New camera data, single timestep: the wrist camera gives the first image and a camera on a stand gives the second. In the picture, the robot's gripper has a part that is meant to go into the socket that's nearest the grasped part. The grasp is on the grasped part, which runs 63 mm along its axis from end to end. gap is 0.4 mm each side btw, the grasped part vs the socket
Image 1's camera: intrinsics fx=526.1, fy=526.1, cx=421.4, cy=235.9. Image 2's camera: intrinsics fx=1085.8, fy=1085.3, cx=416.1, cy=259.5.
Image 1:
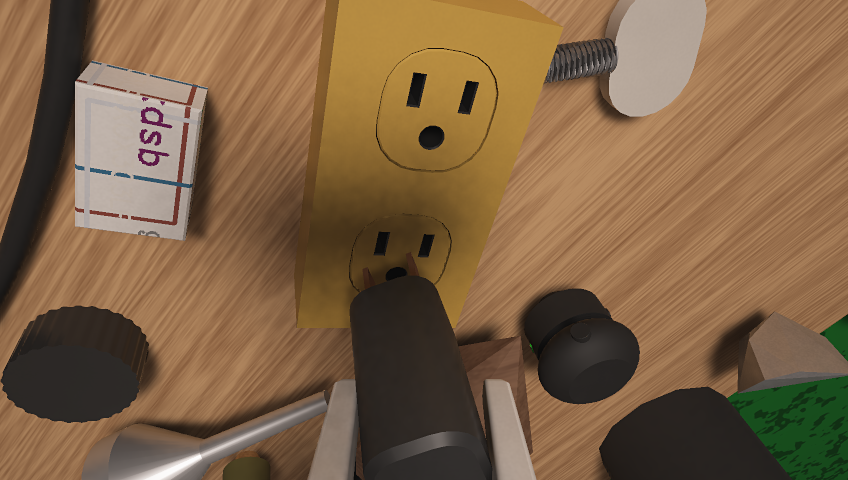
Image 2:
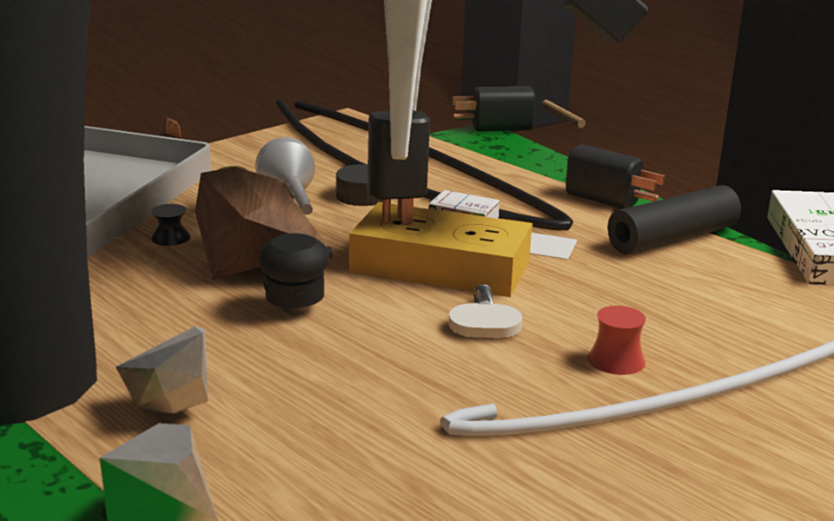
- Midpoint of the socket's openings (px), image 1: (400, 259)
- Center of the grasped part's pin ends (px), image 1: (395, 280)
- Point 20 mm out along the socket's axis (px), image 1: (415, 309)
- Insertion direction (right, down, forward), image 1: [-0.22, -0.59, 0.78]
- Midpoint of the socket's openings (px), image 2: (407, 223)
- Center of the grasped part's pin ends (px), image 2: (396, 221)
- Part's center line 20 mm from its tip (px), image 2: (397, 188)
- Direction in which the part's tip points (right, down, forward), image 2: [-0.04, 0.93, 0.37]
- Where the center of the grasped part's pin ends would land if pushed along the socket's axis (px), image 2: (396, 222)
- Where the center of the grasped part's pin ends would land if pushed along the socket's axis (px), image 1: (395, 278)
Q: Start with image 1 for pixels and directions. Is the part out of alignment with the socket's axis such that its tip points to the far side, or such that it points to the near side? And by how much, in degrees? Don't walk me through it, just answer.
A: 1° to the far side
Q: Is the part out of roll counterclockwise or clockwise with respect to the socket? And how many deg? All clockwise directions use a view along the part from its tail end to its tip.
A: 30° counterclockwise
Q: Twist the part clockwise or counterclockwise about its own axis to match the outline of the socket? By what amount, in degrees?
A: 30° clockwise
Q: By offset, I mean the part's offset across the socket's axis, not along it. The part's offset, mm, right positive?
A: -2.9 mm
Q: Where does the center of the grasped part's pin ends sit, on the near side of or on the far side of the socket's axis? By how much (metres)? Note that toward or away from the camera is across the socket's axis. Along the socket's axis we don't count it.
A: 0.0064 m to the far side
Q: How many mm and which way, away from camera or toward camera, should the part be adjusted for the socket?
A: 6.4 mm toward the camera.
